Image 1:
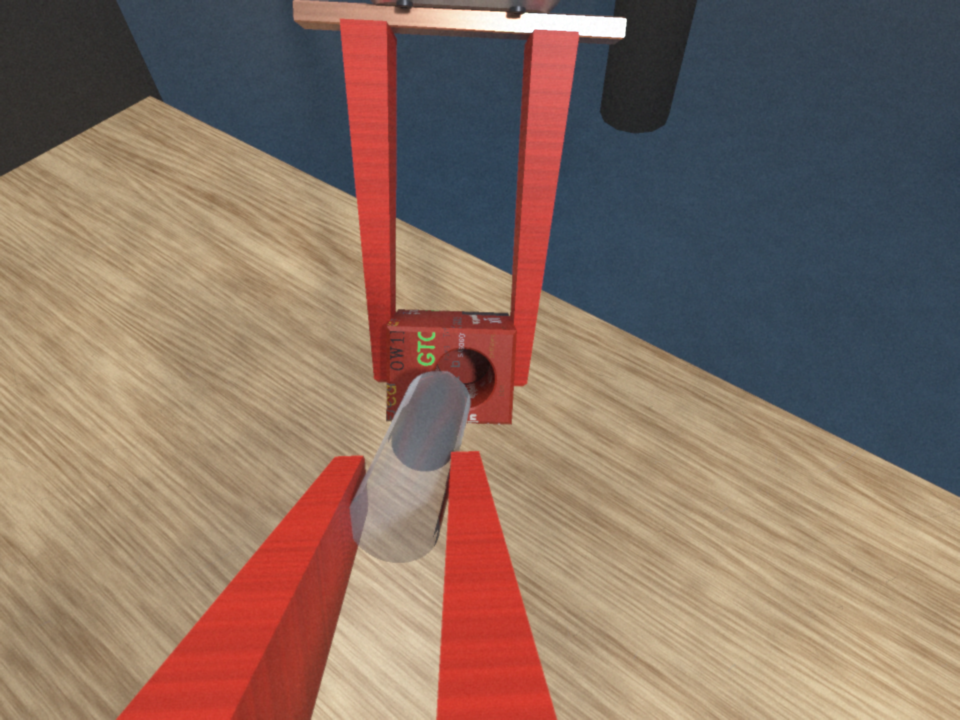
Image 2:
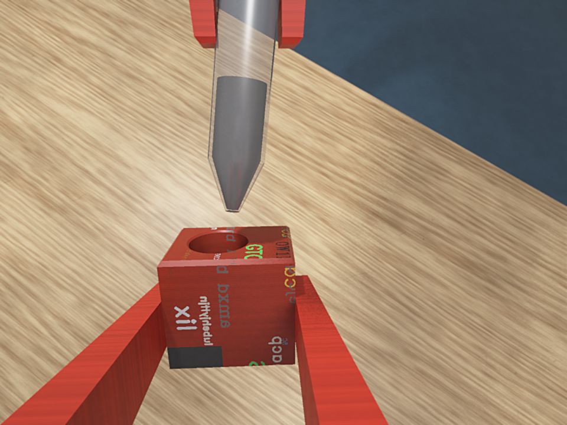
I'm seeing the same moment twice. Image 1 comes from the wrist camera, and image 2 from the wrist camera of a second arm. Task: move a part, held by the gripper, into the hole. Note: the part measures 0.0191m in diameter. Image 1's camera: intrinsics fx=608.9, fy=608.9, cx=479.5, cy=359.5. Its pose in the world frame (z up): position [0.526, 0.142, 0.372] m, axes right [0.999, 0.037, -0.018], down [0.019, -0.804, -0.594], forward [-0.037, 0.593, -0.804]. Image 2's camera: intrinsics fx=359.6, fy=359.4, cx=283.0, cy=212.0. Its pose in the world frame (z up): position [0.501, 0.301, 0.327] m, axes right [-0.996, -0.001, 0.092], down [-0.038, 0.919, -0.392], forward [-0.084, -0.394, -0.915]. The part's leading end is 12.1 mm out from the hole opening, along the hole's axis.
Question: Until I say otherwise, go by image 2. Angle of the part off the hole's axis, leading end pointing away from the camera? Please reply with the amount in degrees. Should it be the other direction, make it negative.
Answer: -8
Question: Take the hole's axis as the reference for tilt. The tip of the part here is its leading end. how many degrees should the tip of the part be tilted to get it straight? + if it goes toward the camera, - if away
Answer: -8°
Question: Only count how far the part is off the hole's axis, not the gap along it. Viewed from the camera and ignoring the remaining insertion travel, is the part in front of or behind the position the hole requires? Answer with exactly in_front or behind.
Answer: in_front
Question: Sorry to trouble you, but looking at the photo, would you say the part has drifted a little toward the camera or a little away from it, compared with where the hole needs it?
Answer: toward
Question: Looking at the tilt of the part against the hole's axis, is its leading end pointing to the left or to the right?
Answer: Left
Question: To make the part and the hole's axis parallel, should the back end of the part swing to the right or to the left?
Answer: Left
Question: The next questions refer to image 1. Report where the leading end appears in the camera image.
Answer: [446, 378]
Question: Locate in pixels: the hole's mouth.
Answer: [464, 379]
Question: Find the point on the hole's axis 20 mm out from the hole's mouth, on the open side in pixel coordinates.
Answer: [464, 396]
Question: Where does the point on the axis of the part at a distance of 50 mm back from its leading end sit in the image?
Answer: [417, 458]
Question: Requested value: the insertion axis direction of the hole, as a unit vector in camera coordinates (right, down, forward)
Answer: [-0.03, -0.23, 0.97]
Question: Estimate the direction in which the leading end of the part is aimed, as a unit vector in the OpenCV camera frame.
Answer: [0.09, -0.36, 0.93]
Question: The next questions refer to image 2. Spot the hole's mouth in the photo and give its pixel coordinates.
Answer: [218, 240]
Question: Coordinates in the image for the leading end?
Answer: [232, 211]
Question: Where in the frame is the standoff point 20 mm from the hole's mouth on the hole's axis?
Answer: [215, 186]
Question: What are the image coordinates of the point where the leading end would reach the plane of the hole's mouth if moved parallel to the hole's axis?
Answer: [234, 244]
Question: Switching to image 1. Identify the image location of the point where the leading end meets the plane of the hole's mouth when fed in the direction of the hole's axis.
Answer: [447, 369]
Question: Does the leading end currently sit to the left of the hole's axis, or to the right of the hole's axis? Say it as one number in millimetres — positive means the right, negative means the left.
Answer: -6
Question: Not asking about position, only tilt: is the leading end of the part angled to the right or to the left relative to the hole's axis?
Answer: Right
